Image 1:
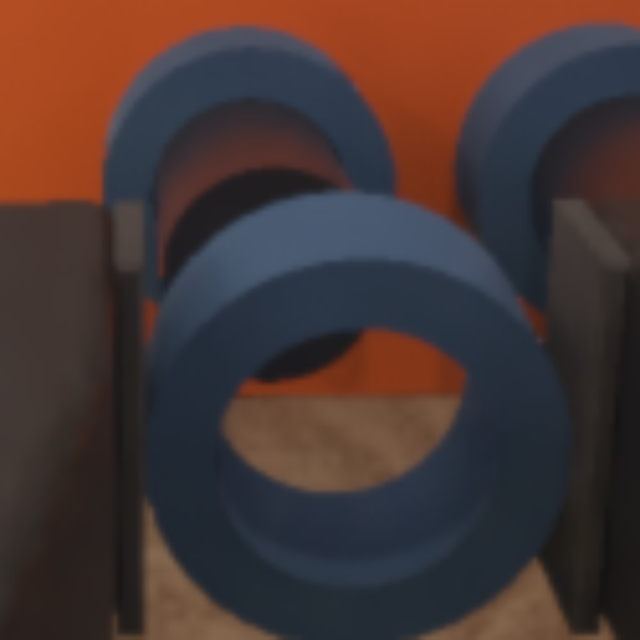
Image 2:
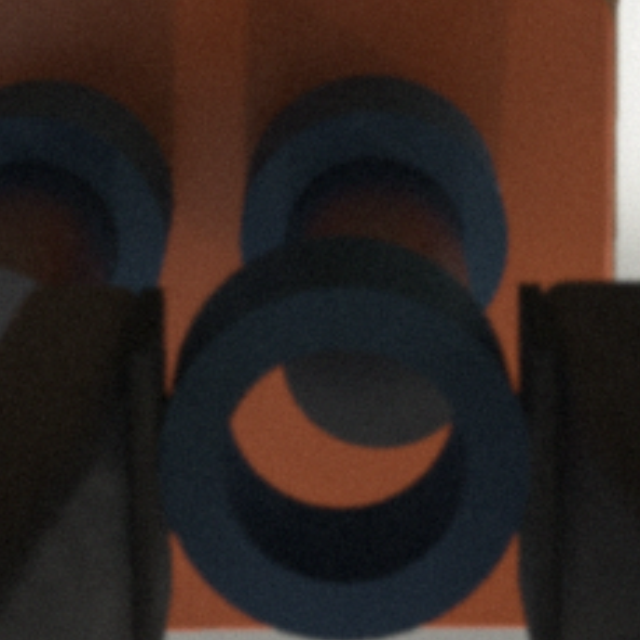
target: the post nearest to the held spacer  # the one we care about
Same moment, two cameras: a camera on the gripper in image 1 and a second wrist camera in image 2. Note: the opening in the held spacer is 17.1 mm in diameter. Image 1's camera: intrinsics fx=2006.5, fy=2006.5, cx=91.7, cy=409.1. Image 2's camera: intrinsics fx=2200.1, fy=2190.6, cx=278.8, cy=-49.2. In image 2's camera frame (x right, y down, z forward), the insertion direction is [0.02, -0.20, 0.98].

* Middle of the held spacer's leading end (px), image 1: (336, 376)
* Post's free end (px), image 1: (271, 276)
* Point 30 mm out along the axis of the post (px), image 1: (306, 401)
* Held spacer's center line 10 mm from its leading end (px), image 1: (350, 434)
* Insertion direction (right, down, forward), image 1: [0.02, -0.31, 0.95]
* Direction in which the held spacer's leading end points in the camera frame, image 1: [0.03, -0.38, 0.93]
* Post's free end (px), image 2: (380, 356)
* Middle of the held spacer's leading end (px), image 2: (340, 399)
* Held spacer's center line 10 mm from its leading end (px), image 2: (343, 446)
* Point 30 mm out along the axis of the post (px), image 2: (390, 522)
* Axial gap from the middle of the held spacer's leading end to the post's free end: 15 mm
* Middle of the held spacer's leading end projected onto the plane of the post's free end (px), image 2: (339, 323)
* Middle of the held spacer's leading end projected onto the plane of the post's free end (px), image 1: (316, 315)
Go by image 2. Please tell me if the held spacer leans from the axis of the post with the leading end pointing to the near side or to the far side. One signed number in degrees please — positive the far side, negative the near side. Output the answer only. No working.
4
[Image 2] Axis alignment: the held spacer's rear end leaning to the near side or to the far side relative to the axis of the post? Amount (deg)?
Near side, 4 degrees
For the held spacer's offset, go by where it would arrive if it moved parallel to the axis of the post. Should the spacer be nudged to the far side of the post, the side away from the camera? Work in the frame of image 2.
Yes
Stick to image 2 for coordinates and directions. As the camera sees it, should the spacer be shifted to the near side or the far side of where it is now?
the far side
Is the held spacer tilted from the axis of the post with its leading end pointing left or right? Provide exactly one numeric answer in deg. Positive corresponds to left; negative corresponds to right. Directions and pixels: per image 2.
1
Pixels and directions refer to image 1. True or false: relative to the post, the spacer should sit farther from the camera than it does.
False
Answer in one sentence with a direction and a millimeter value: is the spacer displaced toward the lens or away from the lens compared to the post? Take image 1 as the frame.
It is displaced 4 mm away from the lens.
